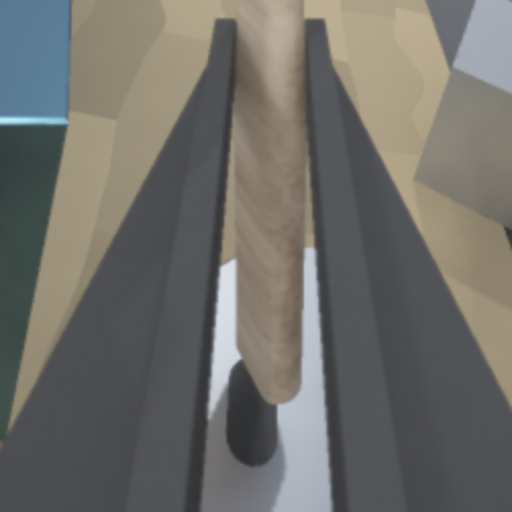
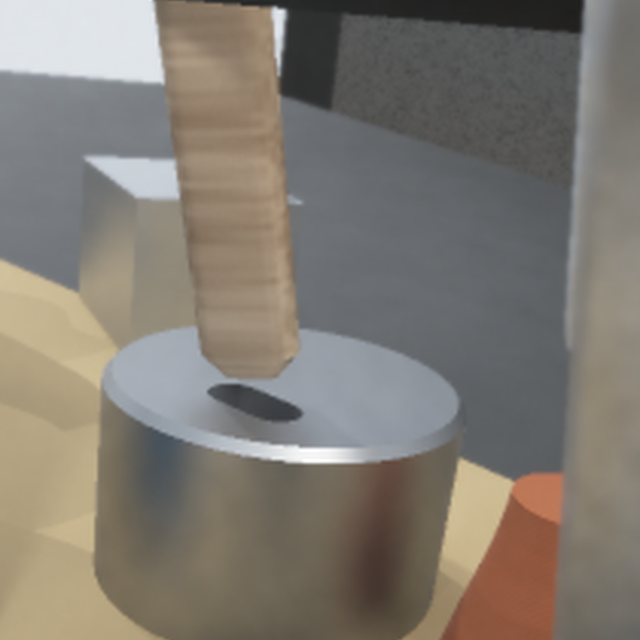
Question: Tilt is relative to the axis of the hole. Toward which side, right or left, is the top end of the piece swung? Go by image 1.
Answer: left

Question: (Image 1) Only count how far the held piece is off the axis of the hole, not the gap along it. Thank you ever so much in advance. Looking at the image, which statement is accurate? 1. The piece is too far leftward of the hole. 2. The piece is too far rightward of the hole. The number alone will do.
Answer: 2

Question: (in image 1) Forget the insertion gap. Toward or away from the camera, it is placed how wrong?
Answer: Too far away from the camera

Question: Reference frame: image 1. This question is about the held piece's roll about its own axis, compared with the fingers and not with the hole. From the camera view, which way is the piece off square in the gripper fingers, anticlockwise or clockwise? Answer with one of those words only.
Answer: anticlockwise

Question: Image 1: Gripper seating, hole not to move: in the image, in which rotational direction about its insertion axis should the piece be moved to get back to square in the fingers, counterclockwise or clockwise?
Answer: Clockwise

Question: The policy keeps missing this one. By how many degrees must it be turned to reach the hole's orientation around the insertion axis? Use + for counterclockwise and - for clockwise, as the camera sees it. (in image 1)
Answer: -28.9°
